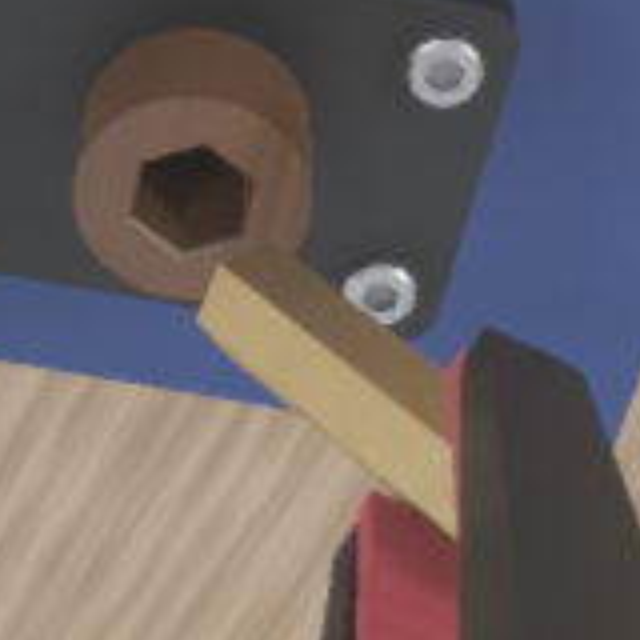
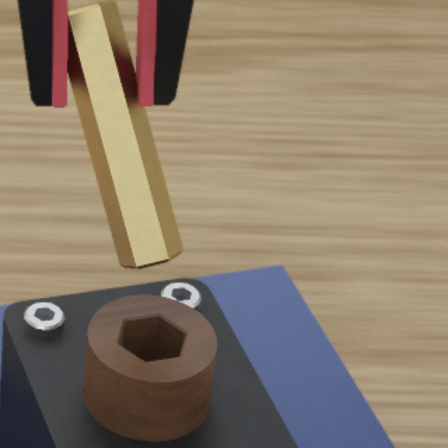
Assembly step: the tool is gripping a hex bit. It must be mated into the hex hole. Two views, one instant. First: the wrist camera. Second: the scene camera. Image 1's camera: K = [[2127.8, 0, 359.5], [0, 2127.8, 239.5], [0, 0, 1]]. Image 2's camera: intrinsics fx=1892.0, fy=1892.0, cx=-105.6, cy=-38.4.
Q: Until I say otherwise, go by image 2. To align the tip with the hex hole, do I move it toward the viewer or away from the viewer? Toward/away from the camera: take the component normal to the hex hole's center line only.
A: Toward
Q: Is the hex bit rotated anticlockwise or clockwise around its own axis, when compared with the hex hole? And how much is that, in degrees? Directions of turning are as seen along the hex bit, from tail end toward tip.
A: Clockwise, 14.9°
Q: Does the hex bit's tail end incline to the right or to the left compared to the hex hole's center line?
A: Left
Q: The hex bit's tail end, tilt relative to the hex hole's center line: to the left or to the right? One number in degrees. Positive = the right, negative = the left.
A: -20.7
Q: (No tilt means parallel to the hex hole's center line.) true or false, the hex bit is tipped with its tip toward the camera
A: true
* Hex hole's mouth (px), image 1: (192, 201)
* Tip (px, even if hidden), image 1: (245, 294)
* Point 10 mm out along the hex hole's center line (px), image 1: (187, 276)
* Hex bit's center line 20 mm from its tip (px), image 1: (415, 430)
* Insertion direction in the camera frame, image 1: [-0.03, -0.54, 0.84]
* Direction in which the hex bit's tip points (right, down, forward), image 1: [-0.58, -0.42, 0.70]
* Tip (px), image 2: (152, 261)
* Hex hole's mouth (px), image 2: (152, 337)
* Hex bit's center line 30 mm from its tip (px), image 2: (95, 49)
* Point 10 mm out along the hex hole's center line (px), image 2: (157, 280)
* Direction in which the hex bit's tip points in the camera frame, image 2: [0.26, 0.96, -0.01]
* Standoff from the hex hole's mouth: 10 mm
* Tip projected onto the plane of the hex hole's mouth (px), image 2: (147, 315)
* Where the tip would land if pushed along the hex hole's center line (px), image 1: (247, 221)
